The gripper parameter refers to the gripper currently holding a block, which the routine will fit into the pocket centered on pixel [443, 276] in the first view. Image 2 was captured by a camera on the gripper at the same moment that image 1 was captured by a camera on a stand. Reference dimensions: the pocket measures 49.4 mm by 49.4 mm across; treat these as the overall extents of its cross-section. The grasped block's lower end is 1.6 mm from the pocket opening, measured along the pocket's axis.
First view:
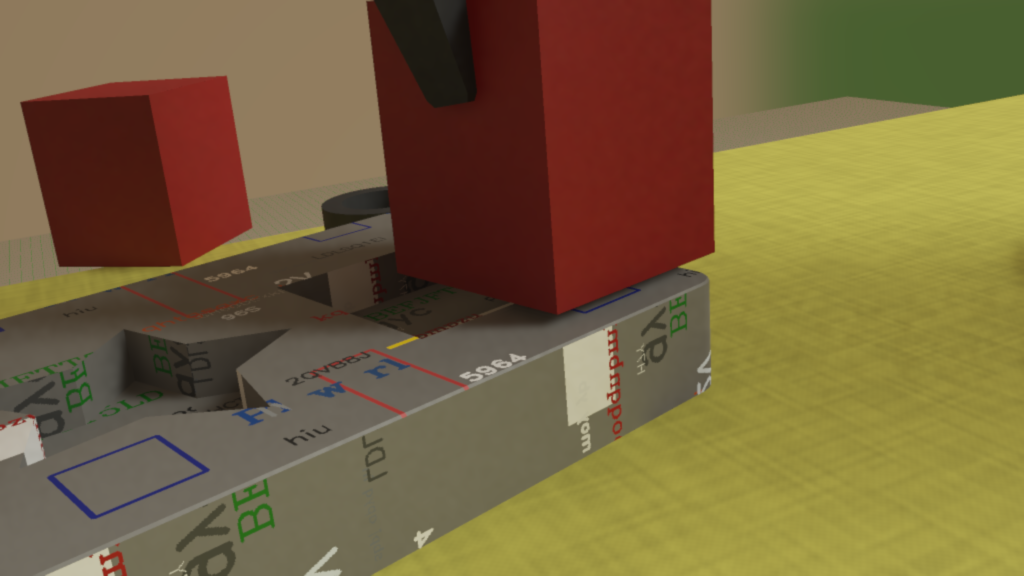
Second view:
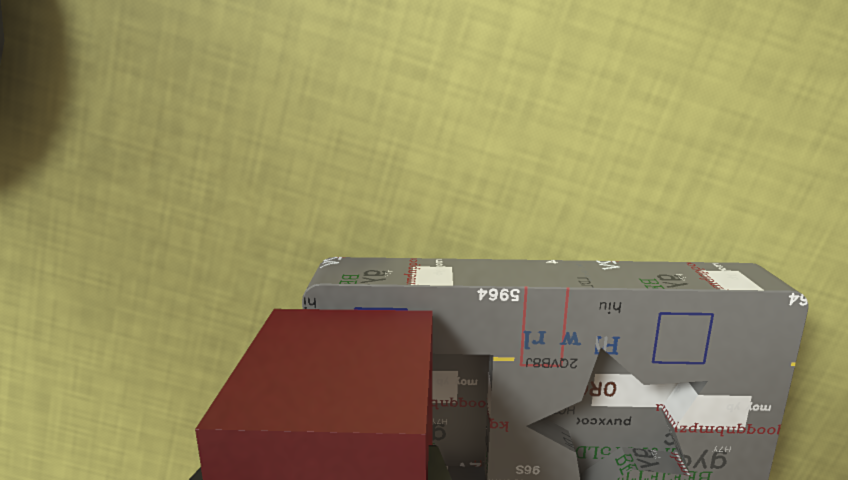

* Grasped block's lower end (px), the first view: [554, 262]
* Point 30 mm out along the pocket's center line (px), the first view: [427, 132]
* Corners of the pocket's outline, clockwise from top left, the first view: [276, 287], [458, 232], [613, 265], [421, 339]
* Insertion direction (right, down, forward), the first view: [0.08, 0.95, 0.31]
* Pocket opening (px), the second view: [410, 423]
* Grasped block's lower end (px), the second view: [356, 378]
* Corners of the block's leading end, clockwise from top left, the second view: [273, 308], [432, 310], [432, 444], [286, 440]
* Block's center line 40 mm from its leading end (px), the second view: [329, 475]
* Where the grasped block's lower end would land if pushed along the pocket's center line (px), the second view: [356, 375]
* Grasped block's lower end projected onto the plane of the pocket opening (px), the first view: [555, 270]
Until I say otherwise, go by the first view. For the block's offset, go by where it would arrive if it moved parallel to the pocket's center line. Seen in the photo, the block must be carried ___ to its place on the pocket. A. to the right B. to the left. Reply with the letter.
B
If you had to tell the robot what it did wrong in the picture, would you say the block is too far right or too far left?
I'd say it's too far right.
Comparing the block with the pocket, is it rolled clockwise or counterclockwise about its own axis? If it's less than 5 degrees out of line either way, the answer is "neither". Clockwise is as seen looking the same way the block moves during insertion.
neither
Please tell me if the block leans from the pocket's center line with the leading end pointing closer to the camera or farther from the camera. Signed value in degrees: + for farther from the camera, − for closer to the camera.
-0.9
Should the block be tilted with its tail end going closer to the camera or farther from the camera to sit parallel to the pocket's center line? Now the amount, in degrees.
Closer, 0.9 degrees
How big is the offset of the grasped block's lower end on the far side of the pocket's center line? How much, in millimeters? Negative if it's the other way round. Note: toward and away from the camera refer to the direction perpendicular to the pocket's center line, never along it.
-2
